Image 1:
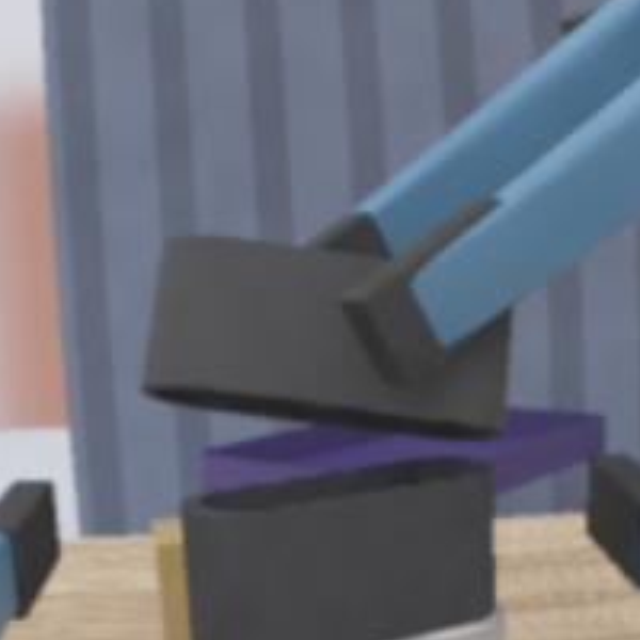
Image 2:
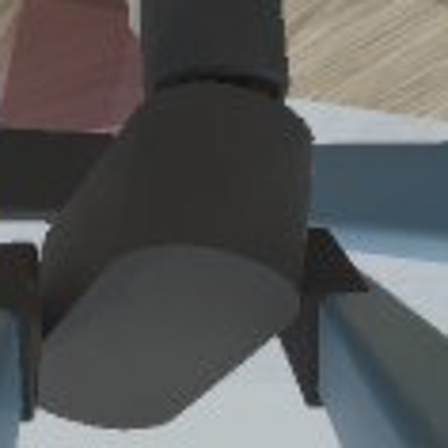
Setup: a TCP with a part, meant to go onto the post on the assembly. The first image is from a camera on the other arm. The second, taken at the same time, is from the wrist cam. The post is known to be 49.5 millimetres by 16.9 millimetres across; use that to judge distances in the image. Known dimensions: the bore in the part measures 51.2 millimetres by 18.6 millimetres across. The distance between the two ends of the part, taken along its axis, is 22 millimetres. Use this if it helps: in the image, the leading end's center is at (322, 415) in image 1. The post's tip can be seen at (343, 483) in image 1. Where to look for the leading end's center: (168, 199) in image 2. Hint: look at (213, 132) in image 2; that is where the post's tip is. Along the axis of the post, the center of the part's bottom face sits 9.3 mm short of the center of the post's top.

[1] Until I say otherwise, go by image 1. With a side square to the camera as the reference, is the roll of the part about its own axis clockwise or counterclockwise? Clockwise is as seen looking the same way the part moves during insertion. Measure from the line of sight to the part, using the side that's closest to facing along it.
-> counterclockwise

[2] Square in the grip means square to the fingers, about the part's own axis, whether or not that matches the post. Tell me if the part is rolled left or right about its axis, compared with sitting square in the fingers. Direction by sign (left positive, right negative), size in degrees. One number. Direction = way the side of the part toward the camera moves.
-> 22.0

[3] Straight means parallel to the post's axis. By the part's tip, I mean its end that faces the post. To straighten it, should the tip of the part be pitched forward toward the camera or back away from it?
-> The tip should be pitched back away from the camera.

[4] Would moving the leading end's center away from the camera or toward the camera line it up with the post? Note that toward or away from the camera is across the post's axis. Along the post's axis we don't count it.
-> toward

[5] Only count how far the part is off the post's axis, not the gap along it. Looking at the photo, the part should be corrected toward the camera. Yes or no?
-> Yes

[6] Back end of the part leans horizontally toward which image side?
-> Right

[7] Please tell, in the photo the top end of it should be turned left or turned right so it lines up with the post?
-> left

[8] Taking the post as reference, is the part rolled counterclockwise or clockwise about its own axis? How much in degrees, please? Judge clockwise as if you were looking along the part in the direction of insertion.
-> clockwise, 20.4°

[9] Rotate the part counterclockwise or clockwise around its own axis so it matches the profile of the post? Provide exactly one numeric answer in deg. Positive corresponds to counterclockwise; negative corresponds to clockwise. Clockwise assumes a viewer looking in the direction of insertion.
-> 20.4
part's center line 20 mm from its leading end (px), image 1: (337, 288)
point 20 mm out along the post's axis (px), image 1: (336, 347)
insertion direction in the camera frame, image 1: [0.06, 0.99, 0.14]
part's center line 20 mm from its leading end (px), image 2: (147, 333)
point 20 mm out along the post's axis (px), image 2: (223, 277)
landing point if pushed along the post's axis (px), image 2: (164, 133)
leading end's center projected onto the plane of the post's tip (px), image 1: (326, 475)
